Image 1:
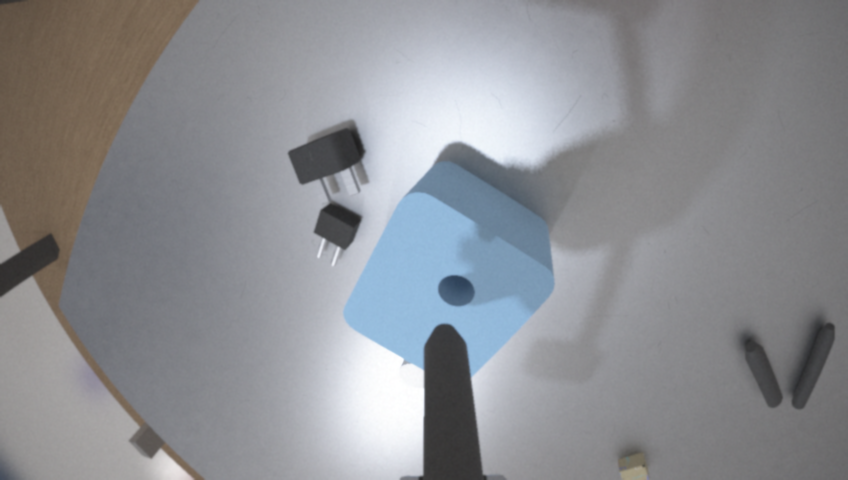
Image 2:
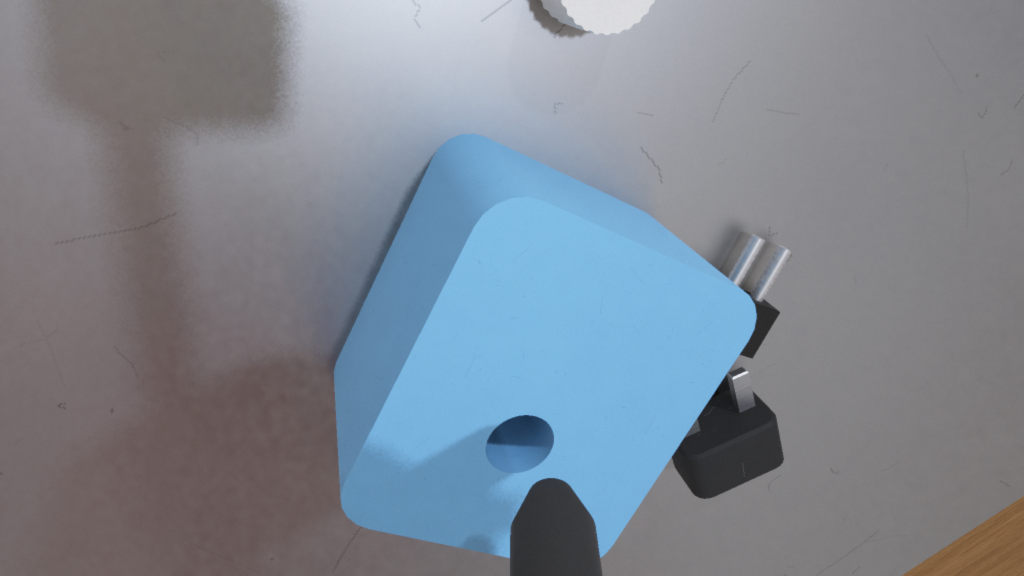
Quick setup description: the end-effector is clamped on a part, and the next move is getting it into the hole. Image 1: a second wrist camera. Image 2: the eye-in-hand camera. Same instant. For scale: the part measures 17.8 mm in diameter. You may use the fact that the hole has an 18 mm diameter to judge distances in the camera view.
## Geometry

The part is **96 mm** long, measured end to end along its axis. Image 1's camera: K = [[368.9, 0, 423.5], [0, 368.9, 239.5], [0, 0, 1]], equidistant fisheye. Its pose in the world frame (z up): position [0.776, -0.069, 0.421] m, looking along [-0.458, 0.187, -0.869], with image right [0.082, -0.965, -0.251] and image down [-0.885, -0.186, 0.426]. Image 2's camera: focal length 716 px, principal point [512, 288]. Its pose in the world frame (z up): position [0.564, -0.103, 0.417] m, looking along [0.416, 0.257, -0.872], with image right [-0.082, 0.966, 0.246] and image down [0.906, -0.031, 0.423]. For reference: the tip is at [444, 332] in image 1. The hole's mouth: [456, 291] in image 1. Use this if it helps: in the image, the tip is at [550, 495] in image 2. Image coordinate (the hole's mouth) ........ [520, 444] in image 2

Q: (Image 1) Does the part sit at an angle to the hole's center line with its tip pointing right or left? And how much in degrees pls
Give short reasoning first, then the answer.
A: Tip at [444, 332]
50 mm back along its center line: [450, 427]
If it were straight, that would be at [412, 424]
The difference has a component of 36.7 px right
At about 3.03 px/mm, that's 36.7 / 3.03 = 12.1 mm
Its rear end leans asin(12.1 / 50) = 14° that way, so its tip points left
Answer: Left, 14 deg
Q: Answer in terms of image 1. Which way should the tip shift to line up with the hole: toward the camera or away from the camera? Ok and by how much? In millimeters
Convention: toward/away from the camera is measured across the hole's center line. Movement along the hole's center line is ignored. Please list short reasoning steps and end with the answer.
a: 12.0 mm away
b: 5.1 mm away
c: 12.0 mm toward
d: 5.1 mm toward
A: Image 1: tip at [444, 332], hole at [456, 291]
Image 2: tip at [550, 495], hole at [520, 444]
Let g be the gap along the axis, d the offset away from image 1's camera, and s the offset to the right in image 1
s ≈ 0.8 mm
In image 1 it looks 18.5 mm out along the axis: 0.57 g + 0.82 d = 18.5
In image 2 it looks 12.7 mm out along the axis: 0.65 g - 0.65 d - 0.38 s = 12.7
Solving: g = 25.1 mm, d = 5.1 mm
Answer: d
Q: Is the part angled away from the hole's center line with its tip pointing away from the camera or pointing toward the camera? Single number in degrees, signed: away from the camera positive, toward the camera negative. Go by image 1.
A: 3
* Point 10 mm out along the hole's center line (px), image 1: [452, 303]
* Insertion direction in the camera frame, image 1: [0.25, -0.43, 0.87]
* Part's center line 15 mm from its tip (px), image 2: [554, 547]
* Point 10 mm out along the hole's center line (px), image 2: [530, 470]
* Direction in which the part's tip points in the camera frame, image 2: [0.00, -0.44, 0.90]
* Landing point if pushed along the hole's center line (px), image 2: [521, 428]
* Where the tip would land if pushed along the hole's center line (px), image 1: [455, 299]
